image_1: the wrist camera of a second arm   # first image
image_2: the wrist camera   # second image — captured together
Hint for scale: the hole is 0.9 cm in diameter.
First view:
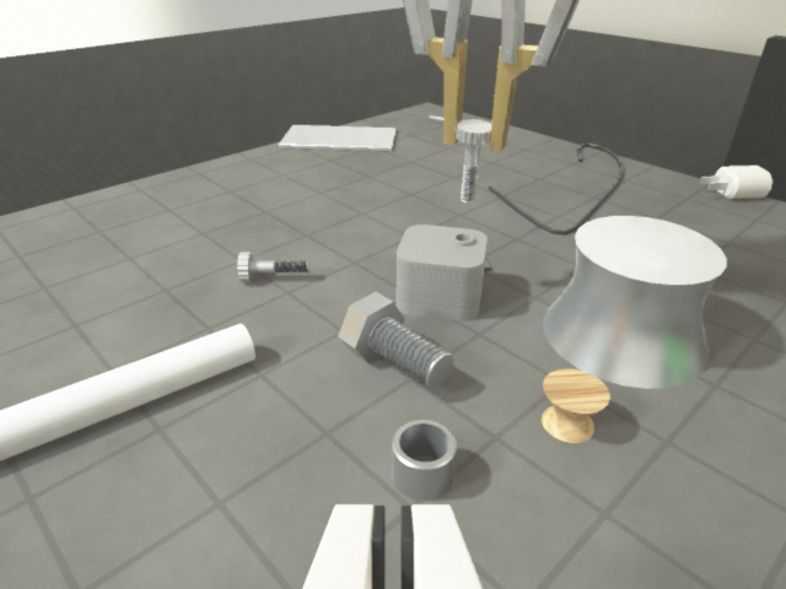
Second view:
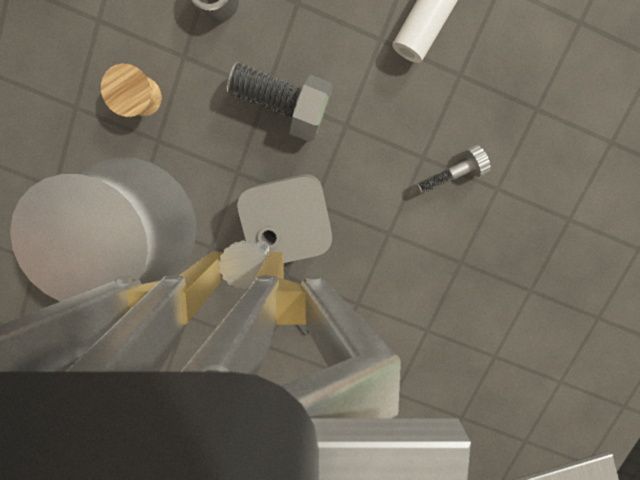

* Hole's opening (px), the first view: [463, 237]
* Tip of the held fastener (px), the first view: [467, 199]
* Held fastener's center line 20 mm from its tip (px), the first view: [470, 166]
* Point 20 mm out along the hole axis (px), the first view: [465, 206]
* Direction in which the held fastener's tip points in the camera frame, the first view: [-0.01, 0.79, 0.61]
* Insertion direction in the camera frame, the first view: [-0.01, 0.83, 0.55]
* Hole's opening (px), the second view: [268, 237]
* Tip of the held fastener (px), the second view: [261, 248]
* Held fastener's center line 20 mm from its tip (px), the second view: [253, 255]
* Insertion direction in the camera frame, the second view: [0.00, -0.21, 0.98]
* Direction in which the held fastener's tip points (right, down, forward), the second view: [0.04, -0.14, 0.99]
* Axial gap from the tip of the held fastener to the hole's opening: 23.9 mm
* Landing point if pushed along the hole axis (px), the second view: [268, 238]
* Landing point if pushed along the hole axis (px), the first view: [464, 237]
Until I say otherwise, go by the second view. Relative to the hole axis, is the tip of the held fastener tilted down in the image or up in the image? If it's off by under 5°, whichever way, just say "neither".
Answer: neither
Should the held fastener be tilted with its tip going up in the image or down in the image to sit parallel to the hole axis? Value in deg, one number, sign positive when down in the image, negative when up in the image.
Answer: -3.8
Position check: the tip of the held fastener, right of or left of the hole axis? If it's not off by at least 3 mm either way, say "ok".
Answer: ok
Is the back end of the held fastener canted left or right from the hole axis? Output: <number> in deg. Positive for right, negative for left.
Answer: -2.3
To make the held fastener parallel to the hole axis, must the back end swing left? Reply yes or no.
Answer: No
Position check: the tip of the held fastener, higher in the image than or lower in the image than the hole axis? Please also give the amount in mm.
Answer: 0.7 mm lower
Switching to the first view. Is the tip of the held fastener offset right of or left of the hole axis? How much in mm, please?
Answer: 0.7 mm right
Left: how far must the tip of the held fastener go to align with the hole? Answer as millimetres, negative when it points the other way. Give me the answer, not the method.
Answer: 0.7
